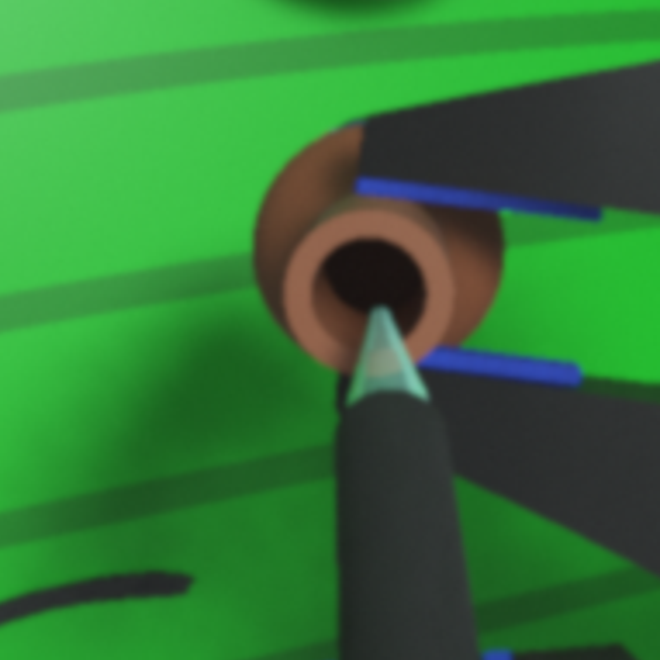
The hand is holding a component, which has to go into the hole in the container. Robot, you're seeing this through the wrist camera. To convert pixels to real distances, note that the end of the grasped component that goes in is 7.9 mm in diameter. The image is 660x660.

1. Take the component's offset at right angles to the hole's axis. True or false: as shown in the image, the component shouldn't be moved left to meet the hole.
False

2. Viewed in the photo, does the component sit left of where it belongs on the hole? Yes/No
No

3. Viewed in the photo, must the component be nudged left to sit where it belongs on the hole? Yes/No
Yes

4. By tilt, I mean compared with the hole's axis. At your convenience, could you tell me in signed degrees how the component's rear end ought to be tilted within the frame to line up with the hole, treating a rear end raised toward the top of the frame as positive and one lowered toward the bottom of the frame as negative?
+14.6°

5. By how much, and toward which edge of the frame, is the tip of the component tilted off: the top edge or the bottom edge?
14.6° toward the top edge

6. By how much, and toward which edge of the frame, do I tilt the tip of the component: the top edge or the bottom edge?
14.6° toward the bottom edge

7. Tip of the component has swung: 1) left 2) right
1

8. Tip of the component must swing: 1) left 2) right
2

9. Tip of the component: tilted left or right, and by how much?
Left by 3.1°

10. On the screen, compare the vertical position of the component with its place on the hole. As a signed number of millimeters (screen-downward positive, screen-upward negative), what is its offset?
+1.8 mm

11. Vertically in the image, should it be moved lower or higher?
Higher
